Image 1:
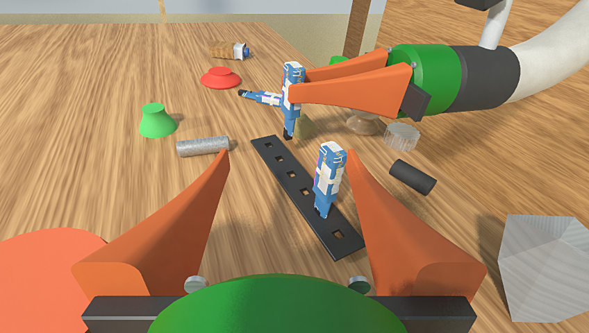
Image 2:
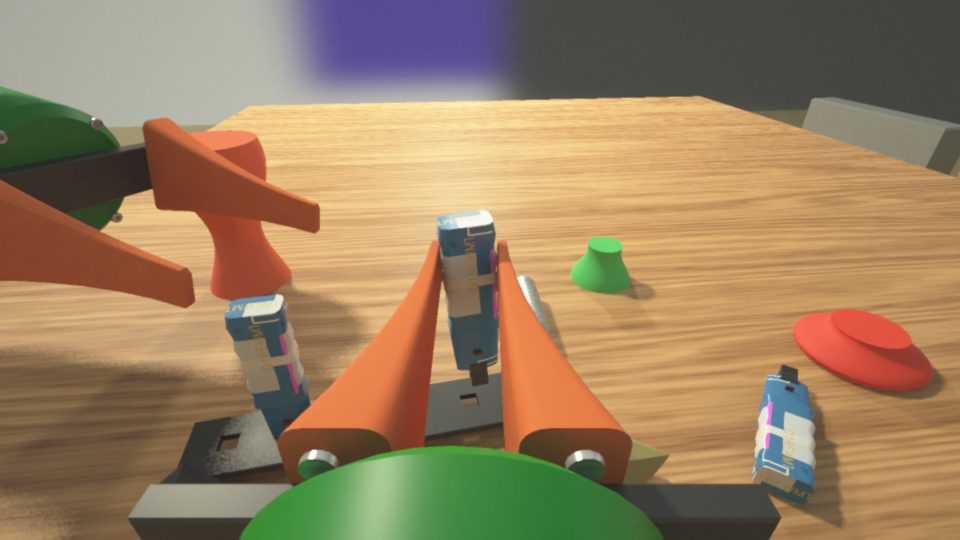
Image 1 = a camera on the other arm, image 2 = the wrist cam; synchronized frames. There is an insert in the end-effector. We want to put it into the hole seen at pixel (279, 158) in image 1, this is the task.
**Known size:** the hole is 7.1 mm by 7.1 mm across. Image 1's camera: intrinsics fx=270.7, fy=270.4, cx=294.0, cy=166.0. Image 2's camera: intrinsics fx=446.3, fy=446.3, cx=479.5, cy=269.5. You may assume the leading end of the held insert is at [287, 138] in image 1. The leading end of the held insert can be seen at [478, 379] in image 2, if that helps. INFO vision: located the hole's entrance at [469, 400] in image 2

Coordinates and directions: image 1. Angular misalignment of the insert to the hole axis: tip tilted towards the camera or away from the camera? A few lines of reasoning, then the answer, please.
Tip at [287, 138]
50 mm back along its center line: [292, 86]
If it were straight, that would be at [291, 84]
The difference has a component of 1.7 px towards the camera
At about 0.55 px/mm, that's 1.7 / 0.55 = 3.1 mm
Its upper end leans asin(3.1 / 50) = 4° that way, so its tip points away from the camera
So: Away
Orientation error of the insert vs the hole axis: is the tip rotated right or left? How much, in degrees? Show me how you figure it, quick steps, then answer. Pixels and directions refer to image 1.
Tip at [287, 138]
50 mm back along its center line: [292, 86]
If it were straight, that would be at [291, 84]
The difference has a component of 1.1 px right
At about 1.31 px/mm, that's 1.1 / 1.31 = 0.8 mm
Its upper end leans asin(0.8 / 50) = 1° that way, so its tip points left
So: 1° left
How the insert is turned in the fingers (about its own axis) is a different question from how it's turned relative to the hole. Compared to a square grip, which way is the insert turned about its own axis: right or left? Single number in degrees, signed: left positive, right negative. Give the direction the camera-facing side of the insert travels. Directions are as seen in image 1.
-11
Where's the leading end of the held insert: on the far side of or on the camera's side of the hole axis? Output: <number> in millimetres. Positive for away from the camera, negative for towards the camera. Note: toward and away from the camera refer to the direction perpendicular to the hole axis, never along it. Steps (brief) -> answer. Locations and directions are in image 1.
Image 1: tip at [287, 138], hole at [279, 158]
Image 2: tip at [478, 379], hole at [469, 400]
Let g be the gap along the axis, d the offset away from image 1's camera, and s the offset to the right in image 1
s ≈ 6.1 mm
In image 1 it looks 18.4 mm out along the axis: 0.78 g + 0.63 d - 0.01 s = 18.4
In image 2 it looks 3.7 mm across the axis (right is positive): 0.95 d - 0.32 s = 3.7
Solving: g = 18.9 mm, d = 5.9 mm
So: 5.9
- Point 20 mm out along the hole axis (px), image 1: [280, 140]
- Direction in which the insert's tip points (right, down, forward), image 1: [-0.10, 0.72, 0.69]
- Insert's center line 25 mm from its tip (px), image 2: [474, 326]
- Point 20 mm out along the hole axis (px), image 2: [468, 363]
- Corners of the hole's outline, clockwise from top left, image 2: [459, 395], [475, 392], [479, 405], [462, 408]
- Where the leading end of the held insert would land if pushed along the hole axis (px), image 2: [479, 414]
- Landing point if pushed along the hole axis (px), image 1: [286, 154]
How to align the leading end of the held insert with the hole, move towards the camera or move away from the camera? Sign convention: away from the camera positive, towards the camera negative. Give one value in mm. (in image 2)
7.6
